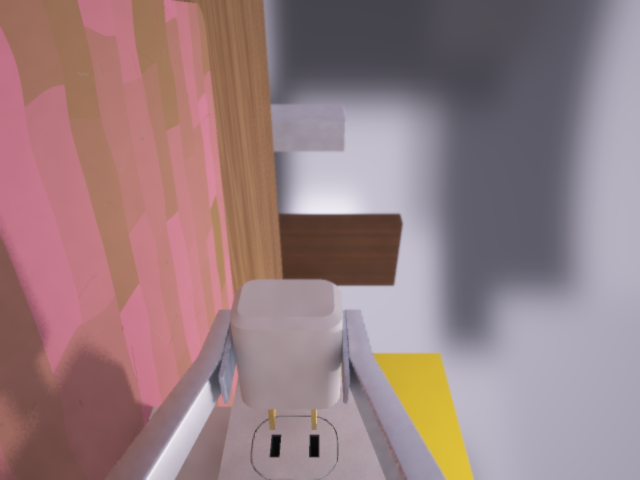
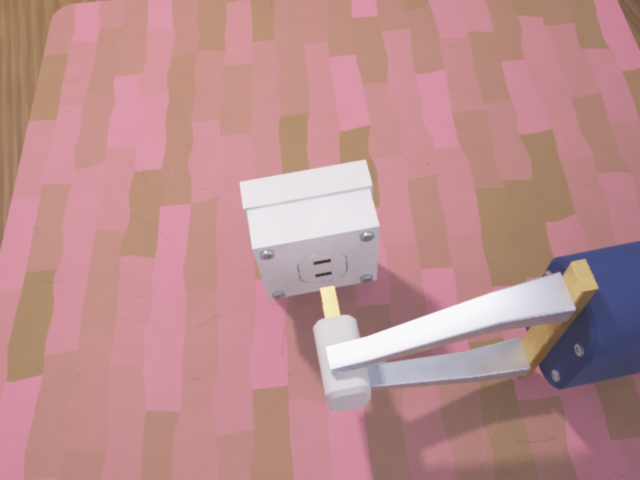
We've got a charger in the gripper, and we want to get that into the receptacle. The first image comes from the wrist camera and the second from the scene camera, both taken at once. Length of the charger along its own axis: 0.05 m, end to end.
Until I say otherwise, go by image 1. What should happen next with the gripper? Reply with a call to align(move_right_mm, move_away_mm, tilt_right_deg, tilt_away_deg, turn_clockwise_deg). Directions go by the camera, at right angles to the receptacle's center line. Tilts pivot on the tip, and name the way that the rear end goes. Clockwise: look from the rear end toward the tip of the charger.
align(0.0, -0.1, 0, 0, 0)
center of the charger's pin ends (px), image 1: x=293, y=421
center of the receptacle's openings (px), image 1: x=294, y=445
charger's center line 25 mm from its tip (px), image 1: x=290, y=366
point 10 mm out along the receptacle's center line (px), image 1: x=293, y=427
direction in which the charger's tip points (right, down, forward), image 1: [0.00, 0.84, 0.54]
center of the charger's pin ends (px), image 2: x=327, y=292
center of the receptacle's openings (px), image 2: x=322, y=268
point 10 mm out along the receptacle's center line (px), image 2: x=326, y=287
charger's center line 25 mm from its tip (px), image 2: x=338, y=344
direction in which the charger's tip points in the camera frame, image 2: [-0.17, -0.85, 0.49]
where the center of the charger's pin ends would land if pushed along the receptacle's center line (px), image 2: x=322, y=268
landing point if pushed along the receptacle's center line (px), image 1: x=294, y=445
